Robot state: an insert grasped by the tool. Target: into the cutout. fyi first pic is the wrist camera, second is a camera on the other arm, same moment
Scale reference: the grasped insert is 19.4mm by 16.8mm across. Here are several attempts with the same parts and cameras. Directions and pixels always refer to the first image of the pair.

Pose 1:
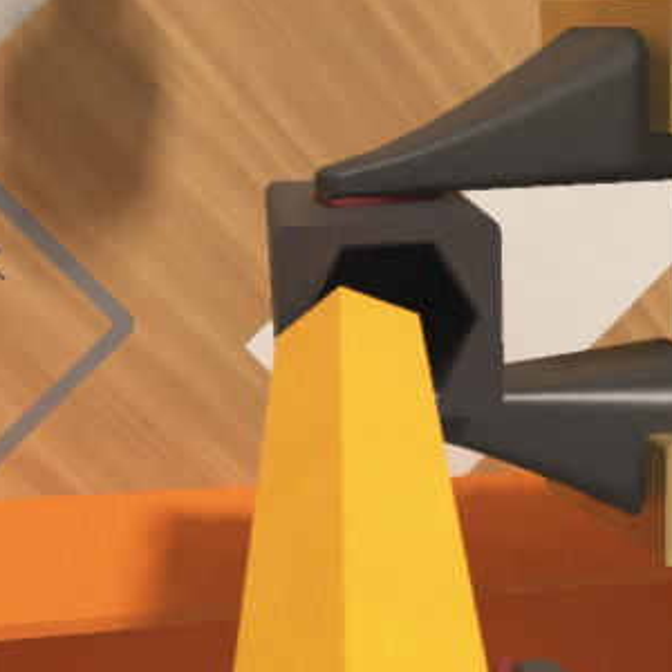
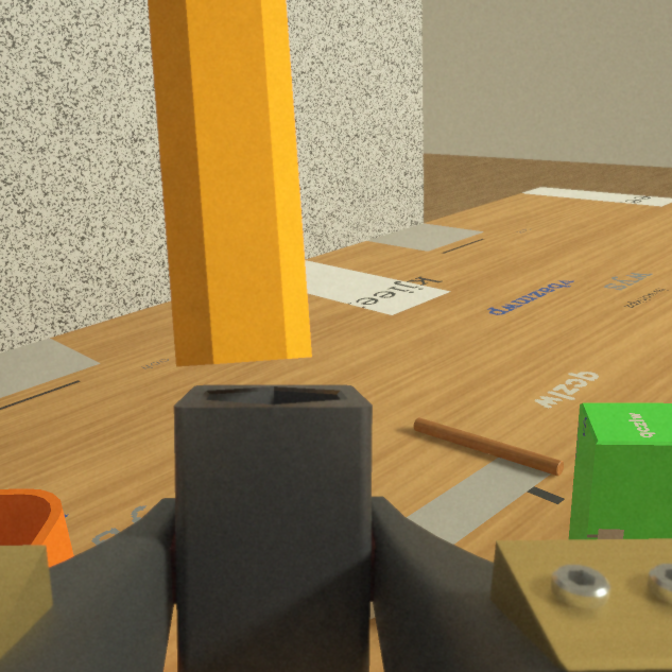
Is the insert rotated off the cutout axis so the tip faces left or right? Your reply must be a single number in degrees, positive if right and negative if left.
3
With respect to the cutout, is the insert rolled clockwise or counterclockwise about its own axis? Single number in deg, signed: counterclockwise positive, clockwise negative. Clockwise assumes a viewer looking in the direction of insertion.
-23
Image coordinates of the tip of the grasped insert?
(354, 365)
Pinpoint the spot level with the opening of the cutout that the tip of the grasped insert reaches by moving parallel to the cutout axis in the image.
(351, 358)
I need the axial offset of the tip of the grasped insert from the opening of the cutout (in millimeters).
4 mm

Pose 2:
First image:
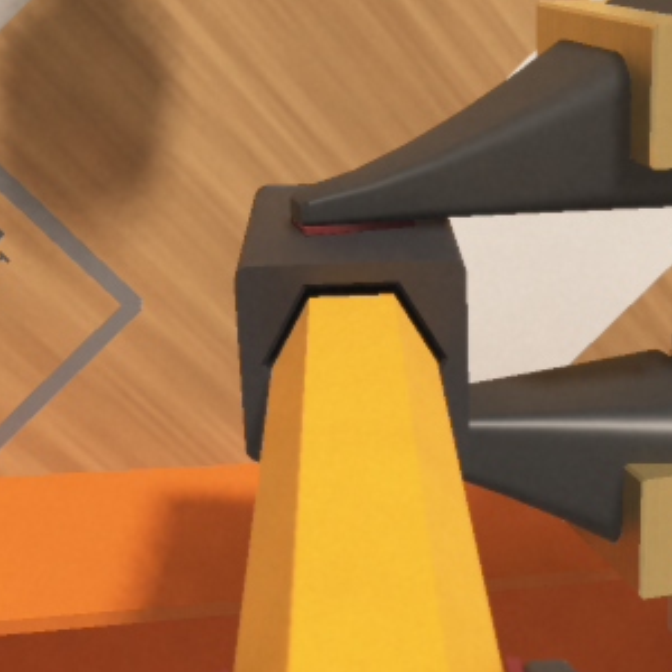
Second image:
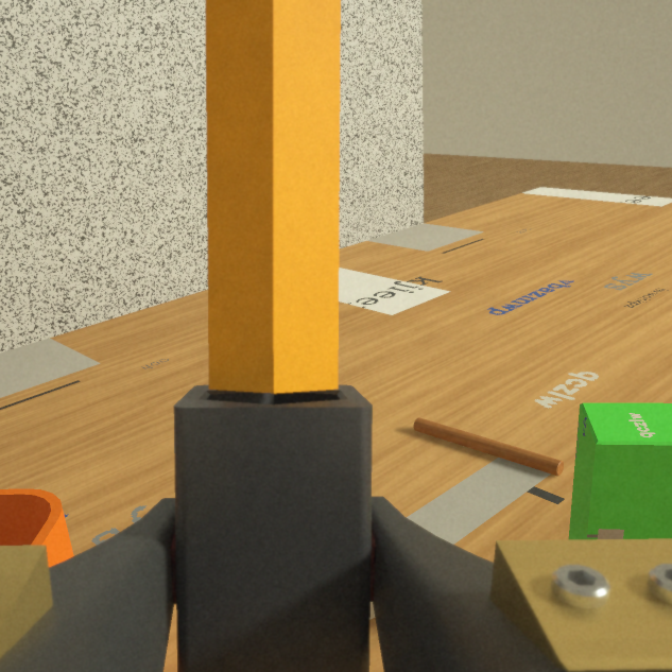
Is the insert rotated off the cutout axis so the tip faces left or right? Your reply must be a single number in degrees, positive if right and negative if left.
0
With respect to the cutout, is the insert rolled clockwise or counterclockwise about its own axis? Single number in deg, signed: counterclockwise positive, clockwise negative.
0
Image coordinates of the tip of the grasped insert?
(354, 365)
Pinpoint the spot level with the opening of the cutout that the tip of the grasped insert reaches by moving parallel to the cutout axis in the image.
(354, 362)
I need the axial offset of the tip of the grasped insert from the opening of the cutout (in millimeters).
1 mm

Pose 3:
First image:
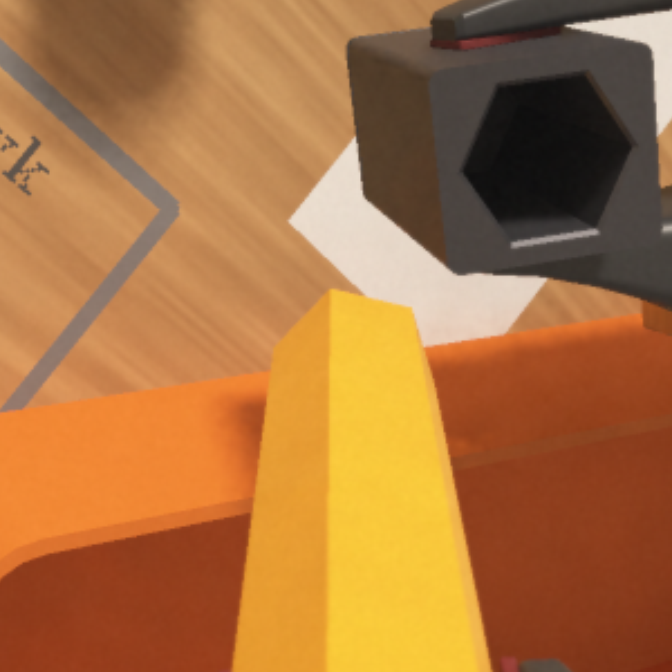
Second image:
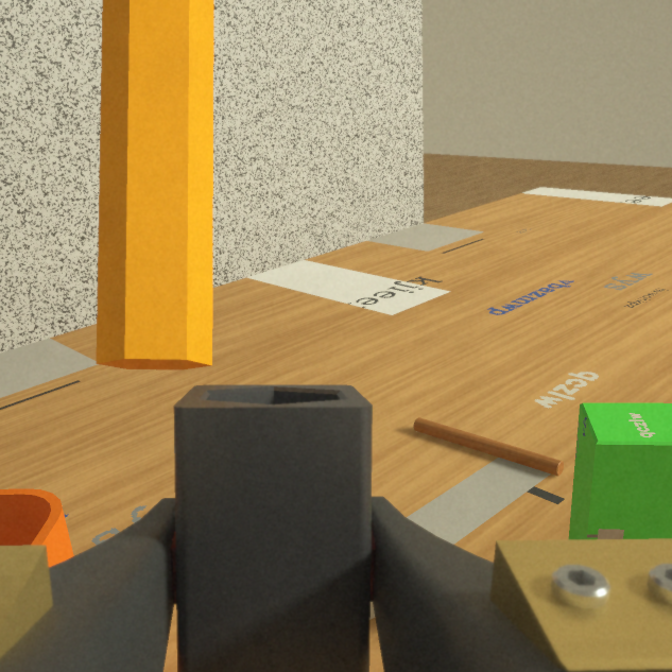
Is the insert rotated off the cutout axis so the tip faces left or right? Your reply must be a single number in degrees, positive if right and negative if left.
10
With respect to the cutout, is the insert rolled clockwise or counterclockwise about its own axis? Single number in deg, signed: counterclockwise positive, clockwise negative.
-20
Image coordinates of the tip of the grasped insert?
(354, 365)
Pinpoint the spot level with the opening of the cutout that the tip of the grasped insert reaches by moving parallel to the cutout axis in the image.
(351, 361)
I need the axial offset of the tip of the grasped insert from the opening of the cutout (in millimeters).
2 mm

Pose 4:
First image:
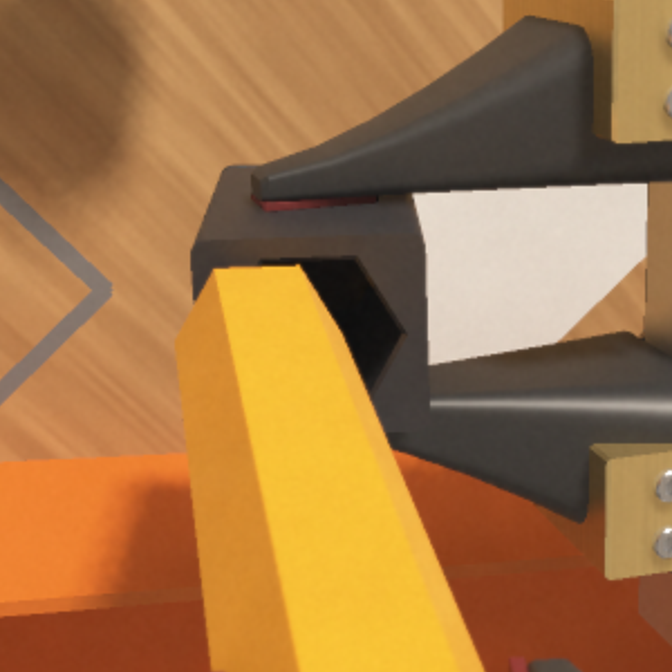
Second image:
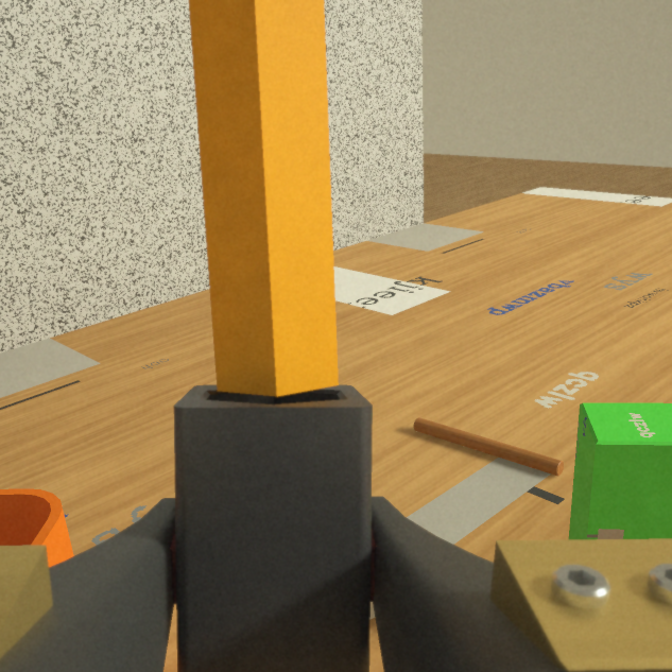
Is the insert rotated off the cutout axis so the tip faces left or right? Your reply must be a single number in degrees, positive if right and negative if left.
-8
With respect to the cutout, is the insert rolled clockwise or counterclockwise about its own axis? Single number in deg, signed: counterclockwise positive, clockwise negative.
-2
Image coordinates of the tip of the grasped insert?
(258, 337)
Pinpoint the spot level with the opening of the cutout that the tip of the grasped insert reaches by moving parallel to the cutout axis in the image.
(259, 334)
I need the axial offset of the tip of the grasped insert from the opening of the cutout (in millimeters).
1 mm

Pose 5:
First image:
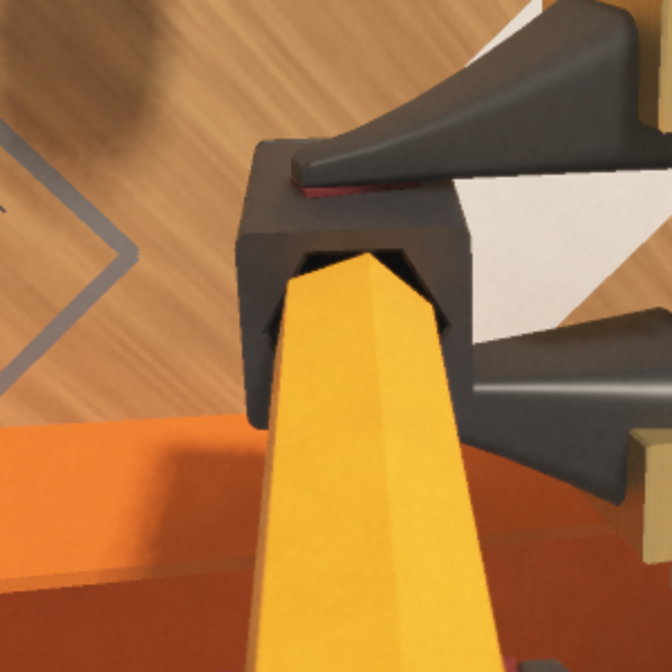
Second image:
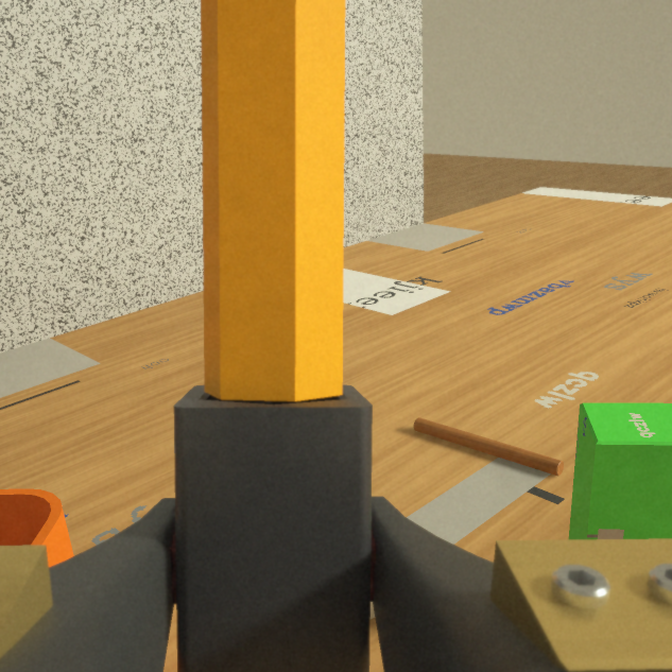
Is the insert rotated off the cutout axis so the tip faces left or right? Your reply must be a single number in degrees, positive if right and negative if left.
0
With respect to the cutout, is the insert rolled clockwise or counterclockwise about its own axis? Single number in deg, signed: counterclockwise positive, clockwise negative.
17
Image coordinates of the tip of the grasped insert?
(353, 332)
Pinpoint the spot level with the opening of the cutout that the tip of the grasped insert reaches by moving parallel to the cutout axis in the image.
(353, 332)
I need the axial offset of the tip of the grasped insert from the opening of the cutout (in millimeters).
0 mm
